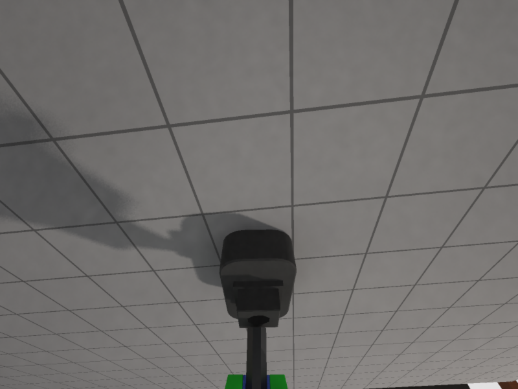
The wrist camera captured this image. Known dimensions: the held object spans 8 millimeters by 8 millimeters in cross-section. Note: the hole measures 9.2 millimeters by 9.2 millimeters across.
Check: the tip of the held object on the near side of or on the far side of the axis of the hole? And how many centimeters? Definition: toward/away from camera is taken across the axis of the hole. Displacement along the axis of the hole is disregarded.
0.4 cm to the far side

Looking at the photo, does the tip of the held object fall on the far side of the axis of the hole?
Yes

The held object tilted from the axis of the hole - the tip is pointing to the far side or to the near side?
Near side

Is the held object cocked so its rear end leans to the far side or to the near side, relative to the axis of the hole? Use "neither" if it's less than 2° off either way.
Far side
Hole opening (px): (258, 320)
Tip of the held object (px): (256, 327)
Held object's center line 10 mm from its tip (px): (256, 356)
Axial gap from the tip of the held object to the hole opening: 0.2 cm
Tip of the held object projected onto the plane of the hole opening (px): (256, 323)
